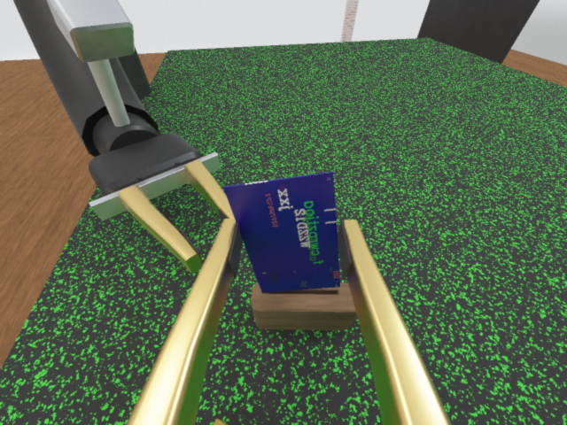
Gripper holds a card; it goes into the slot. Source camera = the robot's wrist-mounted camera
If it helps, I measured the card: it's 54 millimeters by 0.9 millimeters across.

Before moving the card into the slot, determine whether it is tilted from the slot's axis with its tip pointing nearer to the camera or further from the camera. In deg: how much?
9.8 deg nearer
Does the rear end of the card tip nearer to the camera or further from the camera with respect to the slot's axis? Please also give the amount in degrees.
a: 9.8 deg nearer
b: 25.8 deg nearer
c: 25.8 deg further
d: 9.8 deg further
d
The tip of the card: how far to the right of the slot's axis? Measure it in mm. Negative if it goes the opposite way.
-0.3
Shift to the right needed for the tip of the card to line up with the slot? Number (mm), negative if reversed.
0.3
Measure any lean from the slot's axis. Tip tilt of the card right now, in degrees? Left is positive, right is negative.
-12.2°
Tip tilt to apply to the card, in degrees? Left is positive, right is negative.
+12.2°
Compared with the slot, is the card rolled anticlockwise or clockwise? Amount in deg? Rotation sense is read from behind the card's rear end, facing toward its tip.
1.2 deg clockwise
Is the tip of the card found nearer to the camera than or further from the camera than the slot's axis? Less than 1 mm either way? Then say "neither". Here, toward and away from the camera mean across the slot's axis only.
Nearer
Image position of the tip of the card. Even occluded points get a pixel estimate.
x=300, y=289
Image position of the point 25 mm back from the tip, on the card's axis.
x=294, y=265
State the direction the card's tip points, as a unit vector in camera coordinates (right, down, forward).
[0.18, 0.81, 0.56]
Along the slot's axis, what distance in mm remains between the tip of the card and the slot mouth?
12.5 mm
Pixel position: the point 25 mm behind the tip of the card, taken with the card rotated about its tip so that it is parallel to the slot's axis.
x=302, y=271
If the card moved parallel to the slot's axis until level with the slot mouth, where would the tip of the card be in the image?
x=299, y=297
